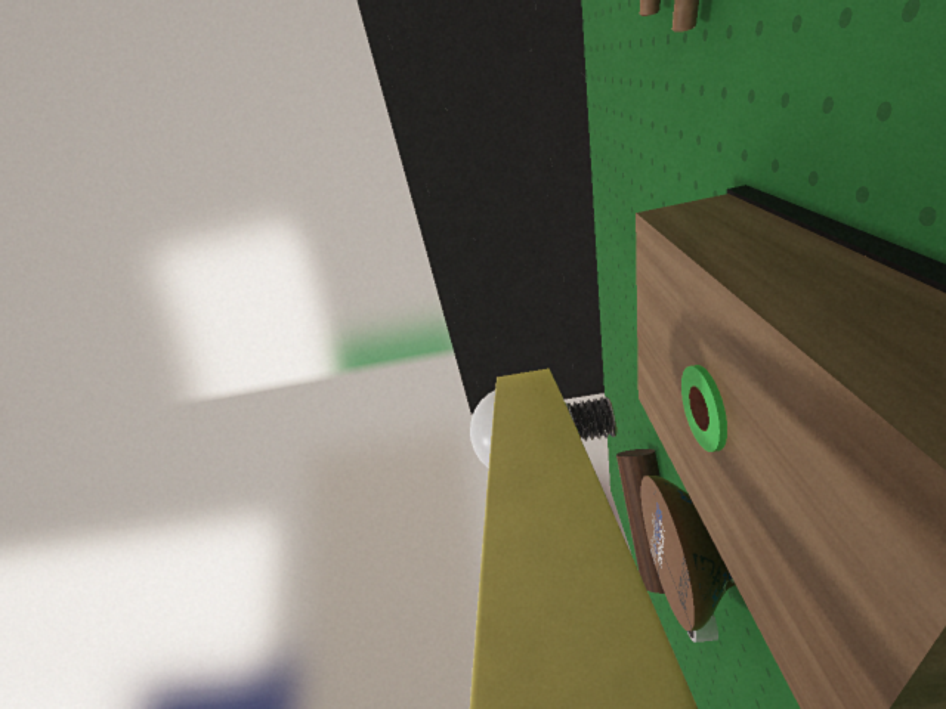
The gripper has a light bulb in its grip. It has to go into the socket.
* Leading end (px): (611, 416)
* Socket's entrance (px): (698, 408)
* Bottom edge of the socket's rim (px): (704, 431)
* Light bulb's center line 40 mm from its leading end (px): (474, 437)
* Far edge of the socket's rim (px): (690, 409)
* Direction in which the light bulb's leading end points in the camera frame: [0.98, -0.17, -0.12]
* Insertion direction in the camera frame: [0.98, -0.18, -0.12]
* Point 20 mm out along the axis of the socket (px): (625, 419)
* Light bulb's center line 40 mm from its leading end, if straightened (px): (474, 437)
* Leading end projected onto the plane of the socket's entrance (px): (699, 402)

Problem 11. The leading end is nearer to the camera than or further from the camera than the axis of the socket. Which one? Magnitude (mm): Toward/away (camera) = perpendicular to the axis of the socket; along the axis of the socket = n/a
Nearer, 1.3 mm
